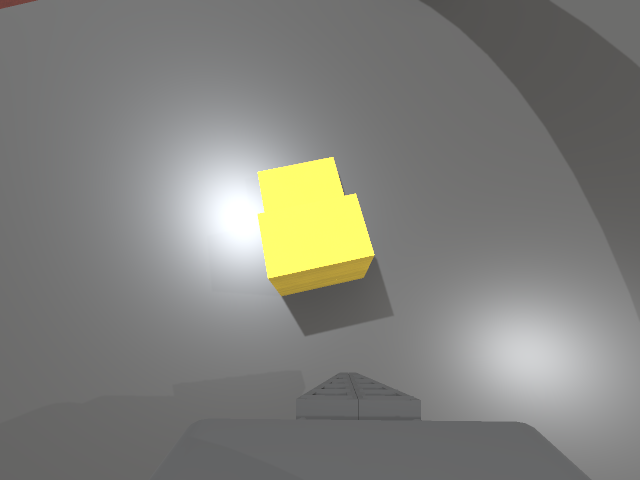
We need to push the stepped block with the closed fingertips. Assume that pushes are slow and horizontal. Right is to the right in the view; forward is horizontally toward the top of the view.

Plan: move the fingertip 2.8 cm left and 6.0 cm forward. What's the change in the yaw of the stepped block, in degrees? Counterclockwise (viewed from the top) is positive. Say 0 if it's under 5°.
-15

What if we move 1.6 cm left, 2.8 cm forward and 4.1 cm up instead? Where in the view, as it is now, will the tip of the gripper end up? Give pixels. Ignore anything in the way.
(309, 306)

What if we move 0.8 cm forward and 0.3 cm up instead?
(347, 364)

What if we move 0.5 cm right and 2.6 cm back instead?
(361, 450)

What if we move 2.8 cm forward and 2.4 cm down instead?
(343, 324)
